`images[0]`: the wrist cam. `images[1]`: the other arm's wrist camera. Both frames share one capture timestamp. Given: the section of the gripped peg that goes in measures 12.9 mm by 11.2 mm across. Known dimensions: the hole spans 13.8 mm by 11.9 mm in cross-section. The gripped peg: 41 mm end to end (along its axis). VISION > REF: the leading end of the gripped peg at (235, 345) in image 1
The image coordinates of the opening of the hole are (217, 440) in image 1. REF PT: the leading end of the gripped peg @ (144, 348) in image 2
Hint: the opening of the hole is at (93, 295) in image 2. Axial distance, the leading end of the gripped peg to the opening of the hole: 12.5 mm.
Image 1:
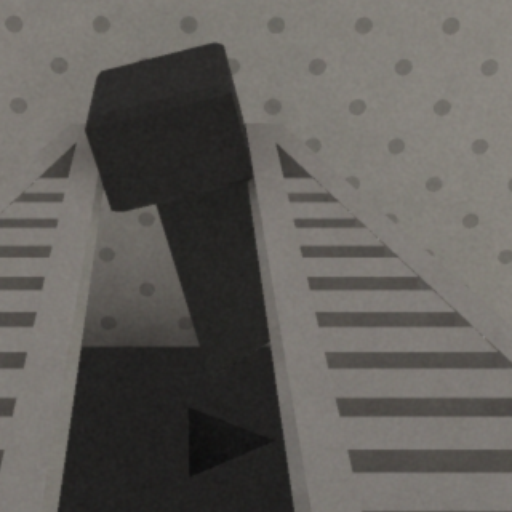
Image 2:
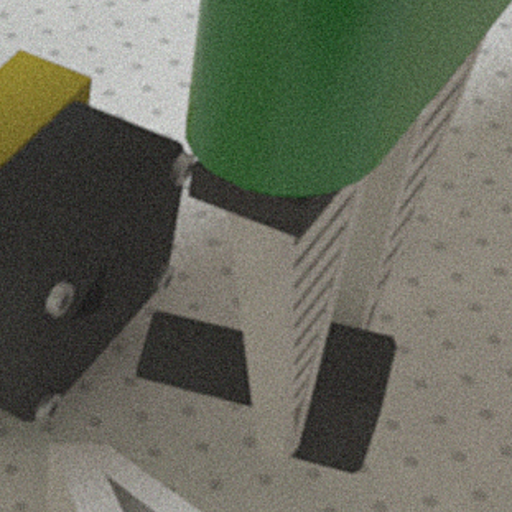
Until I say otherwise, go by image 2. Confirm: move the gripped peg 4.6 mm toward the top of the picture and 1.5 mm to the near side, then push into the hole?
Not yet. Tilt the gripped peg's rear end 12° toward the bottom of the picture and 9° to the near side, pivoting on its tip. Then make that move, and guide it straight in.
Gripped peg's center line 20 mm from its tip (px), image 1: (198, 220)
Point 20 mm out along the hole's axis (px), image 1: (220, 315)
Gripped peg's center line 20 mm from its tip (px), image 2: (257, 376)
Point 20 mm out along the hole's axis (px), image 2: (192, 342)
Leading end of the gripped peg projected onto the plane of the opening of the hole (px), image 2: (84, 319)
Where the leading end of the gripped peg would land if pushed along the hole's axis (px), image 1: (233, 419)
